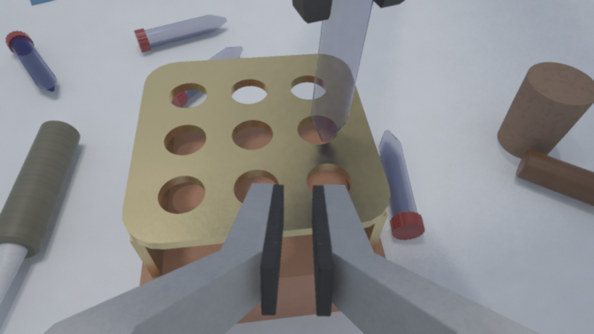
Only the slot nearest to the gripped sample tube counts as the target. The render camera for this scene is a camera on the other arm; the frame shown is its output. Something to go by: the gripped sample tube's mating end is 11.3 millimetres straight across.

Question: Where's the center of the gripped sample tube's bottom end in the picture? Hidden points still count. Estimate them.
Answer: [325, 139]
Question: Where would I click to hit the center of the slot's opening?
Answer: [317, 129]
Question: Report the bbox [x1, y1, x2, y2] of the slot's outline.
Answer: [297, 115, 337, 144]
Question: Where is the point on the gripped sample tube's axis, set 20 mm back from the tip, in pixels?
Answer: [333, 89]
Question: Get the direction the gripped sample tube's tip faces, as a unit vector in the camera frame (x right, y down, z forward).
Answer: [-0.07, 0.66, 0.75]
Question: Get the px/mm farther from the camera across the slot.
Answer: 2.2
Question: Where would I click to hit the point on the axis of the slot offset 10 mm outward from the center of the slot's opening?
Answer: [319, 106]
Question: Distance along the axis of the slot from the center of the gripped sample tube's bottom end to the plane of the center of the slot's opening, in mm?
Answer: 1 mm
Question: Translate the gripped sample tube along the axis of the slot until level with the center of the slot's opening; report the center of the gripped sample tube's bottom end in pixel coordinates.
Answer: [325, 141]
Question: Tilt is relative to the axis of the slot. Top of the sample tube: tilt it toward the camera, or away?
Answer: Toward
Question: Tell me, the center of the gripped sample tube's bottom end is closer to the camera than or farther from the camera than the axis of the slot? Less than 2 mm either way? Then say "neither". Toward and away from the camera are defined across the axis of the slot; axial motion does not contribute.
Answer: Closer
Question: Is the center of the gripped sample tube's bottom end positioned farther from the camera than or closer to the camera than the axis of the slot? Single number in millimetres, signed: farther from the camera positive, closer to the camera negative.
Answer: -5
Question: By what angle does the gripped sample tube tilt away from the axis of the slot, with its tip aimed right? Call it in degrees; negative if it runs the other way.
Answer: -2.5
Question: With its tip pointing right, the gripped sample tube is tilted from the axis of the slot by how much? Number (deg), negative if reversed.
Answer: -2.5
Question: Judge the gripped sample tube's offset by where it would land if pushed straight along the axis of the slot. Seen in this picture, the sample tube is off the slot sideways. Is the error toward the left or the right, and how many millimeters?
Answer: Toward the right, 3 mm
